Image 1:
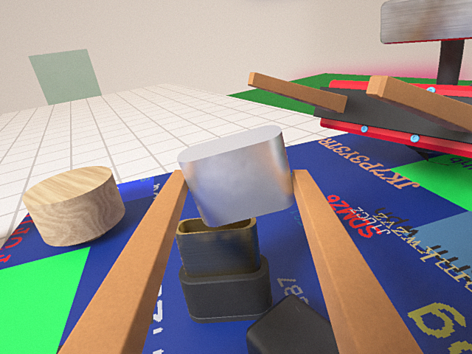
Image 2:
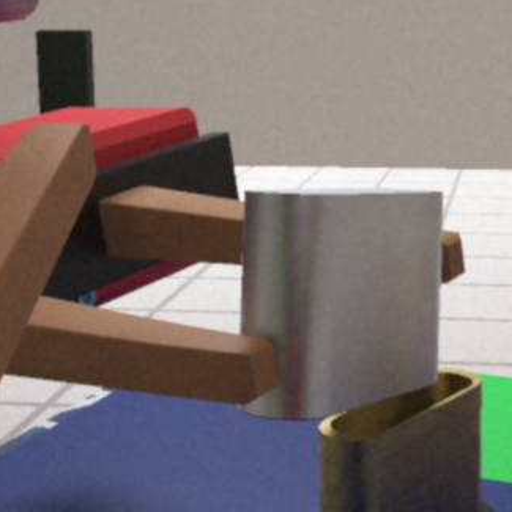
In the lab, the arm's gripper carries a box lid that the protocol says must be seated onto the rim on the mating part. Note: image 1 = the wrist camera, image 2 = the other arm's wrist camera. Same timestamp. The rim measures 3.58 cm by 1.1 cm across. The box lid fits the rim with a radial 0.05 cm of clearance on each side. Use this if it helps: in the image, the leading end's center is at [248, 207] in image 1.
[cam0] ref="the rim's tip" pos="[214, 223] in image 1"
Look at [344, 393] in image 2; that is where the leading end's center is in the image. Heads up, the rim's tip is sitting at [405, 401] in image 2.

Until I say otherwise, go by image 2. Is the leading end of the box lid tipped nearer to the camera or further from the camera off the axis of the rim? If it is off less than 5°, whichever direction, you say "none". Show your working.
If it were straight, the box lid would be seen about 69° from end-on
It's seen about 78° from end-on
Its back end leans 78 - 69 = 9° further from the camera, so its leading end points nearer to the camera
Final answer: Nearer

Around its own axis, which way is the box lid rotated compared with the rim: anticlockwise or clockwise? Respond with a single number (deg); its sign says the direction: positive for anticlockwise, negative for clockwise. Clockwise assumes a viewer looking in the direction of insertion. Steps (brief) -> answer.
Across its leading end, its midline runs from [304, 386] to [385, 400]
Matched to the rim, that would run from [306, 385] to [383, 401]
So it's rolled about 4° anticlockwise
Final answer: 4

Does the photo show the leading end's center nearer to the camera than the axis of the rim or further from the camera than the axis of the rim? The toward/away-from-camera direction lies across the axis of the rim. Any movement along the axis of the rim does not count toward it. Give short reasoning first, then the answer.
Image 2: leading end at [344, 393], rim at [405, 401]
Image 1: leading end at [248, 207], rim at [214, 223]
Let g be the gap along the axis, d the offset away from image 2's camera, and s the offset to the right in image 2
s ≈ -9.5 mm
In image 2 it looks 1.3 mm out along the axis: 0.93 g + 0.36 d + 0.01 s = 1.3
In image 1 it looks 15.2 mm across the axis (right is positive): -0.9 d - 0.44 s = 15.2
Solving: g = 6.2 mm, d = -12.2 mm
Final answer: Nearer

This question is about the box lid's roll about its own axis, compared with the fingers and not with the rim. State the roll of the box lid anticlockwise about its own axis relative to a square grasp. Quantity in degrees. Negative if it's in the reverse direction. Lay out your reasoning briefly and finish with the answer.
Across its leading end, its midline runs from [304, 386] to [385, 400]
Square in the fingers, that would run from [306, 385] to [383, 401]
So it's rolled about 4° anticlockwise
Final answer: 4

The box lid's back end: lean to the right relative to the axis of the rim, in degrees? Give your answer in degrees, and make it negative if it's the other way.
2
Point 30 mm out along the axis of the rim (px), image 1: [202, 159]
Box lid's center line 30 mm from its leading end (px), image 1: [228, 143]
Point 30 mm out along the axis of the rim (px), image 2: [404, 219]
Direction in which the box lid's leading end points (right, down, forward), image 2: [-0.03, 1.00, -0.02]
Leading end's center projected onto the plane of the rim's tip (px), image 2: [344, 432]
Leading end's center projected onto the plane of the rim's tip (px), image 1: [250, 220]
